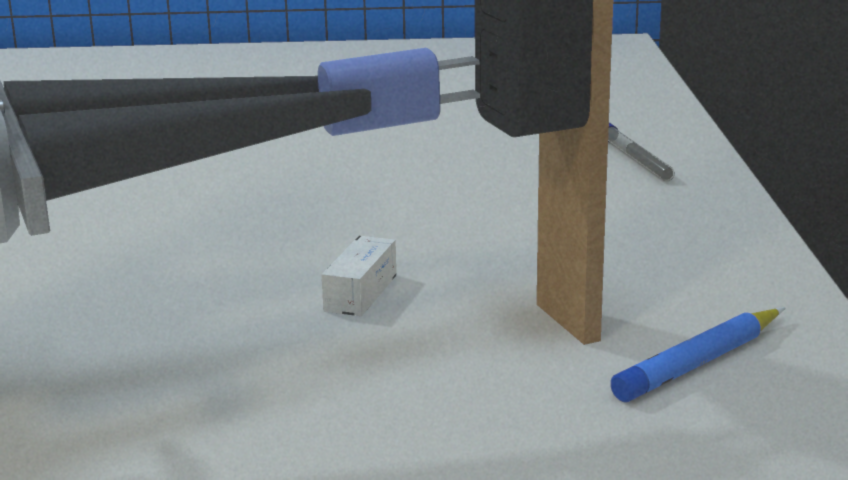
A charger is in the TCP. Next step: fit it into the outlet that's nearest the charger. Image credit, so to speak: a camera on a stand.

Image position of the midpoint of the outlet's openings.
[493, 72]

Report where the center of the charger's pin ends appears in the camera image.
[477, 76]

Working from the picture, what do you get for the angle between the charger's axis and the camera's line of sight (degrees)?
69

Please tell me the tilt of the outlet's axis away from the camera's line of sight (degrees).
65

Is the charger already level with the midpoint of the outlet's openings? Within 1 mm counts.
No

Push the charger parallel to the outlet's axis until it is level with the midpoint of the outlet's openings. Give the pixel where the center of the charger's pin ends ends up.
[497, 74]

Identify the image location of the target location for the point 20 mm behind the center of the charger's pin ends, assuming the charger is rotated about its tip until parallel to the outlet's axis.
[426, 83]

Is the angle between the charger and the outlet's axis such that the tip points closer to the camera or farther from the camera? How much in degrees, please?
2° closer

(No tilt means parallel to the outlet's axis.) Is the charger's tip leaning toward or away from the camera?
It's leaning toward the camera.

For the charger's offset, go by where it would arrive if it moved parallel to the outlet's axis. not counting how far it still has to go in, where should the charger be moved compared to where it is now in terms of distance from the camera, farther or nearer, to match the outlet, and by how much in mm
farther, 3.6 mm

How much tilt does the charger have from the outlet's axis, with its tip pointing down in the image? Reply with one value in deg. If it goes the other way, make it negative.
-1

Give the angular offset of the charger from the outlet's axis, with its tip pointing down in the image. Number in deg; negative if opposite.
-1

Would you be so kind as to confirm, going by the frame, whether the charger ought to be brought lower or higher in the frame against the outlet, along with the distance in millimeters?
Higher, 0.9 mm

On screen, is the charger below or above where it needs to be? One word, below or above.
below
